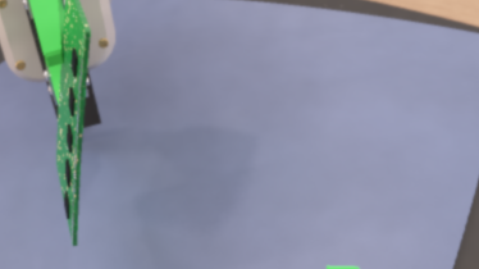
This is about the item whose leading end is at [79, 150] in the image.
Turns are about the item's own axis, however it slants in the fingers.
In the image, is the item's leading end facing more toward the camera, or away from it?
Toward
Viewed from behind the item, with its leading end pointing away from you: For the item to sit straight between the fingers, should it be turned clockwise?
Yes
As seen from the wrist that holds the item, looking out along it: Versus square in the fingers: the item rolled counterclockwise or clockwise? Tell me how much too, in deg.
17° counterclockwise
